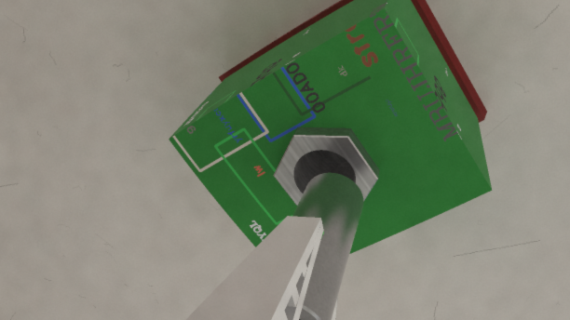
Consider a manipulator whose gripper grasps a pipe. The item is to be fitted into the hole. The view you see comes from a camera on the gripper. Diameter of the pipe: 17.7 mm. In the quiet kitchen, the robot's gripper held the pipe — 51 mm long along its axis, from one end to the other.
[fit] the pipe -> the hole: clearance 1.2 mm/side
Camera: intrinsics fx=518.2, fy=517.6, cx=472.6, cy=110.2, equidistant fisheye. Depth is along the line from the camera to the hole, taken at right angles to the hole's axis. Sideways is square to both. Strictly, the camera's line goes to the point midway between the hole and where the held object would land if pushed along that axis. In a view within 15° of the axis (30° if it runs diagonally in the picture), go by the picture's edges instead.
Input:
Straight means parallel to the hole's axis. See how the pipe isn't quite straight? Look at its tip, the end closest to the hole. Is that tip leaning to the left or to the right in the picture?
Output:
Right
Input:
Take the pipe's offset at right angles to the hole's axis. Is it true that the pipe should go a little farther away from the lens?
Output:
Yes
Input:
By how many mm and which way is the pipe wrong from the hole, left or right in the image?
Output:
4.6 mm right
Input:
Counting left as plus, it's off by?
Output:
-4.6 mm
